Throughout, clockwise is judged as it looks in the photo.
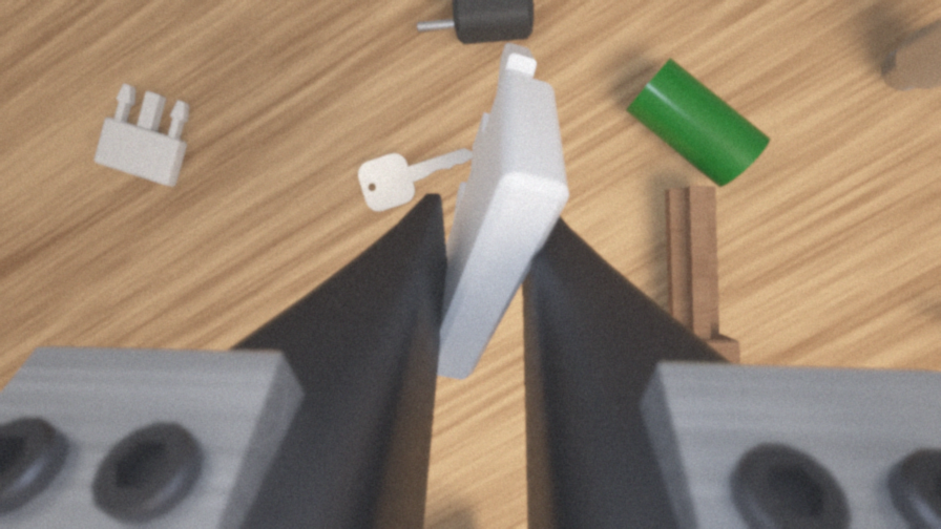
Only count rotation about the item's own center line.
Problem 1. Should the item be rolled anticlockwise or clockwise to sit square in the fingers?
anticlockwise
